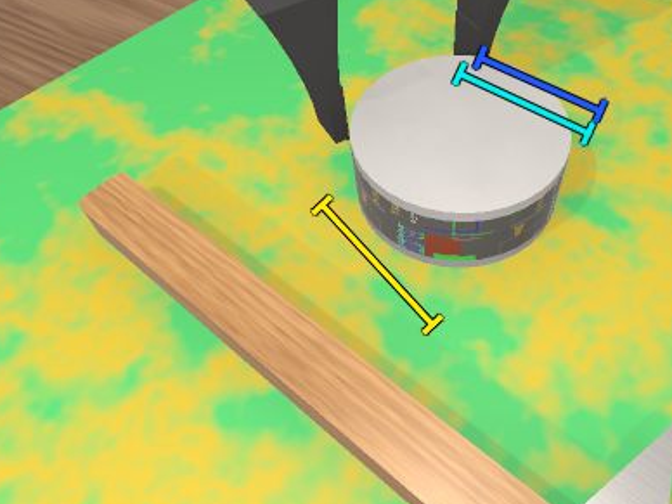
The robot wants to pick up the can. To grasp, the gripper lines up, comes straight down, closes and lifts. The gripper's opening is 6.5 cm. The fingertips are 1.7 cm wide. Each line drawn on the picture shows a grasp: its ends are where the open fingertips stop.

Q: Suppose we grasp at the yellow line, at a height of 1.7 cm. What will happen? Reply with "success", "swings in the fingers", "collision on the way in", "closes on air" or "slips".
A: closes on air
